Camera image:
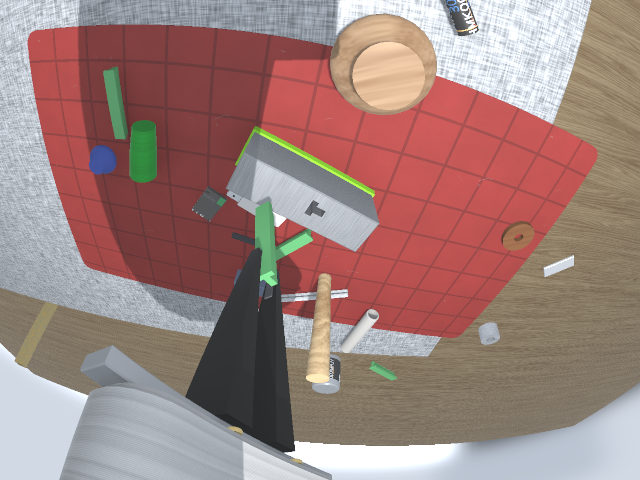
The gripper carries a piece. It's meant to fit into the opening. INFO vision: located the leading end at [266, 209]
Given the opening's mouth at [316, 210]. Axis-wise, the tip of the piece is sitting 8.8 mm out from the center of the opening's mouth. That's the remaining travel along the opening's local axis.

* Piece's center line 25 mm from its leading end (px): [267, 236]
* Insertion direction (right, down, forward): [0.00, -0.60, 0.80]
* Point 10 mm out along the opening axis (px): [316, 218]
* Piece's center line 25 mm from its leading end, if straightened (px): [261, 232]
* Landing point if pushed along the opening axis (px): [268, 202]
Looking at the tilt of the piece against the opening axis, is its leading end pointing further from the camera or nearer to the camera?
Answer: Nearer
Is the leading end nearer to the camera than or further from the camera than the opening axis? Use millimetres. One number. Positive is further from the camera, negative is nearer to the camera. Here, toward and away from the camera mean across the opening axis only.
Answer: -2
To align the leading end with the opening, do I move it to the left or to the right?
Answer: Right
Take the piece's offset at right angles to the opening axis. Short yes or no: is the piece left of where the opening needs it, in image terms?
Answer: Yes
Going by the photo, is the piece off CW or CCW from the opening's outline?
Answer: It's off 30° CW.
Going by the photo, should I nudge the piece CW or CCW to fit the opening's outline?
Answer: Nudge it 30° CCW.
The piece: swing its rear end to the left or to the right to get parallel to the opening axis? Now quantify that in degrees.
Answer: 8° left
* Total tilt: 10°
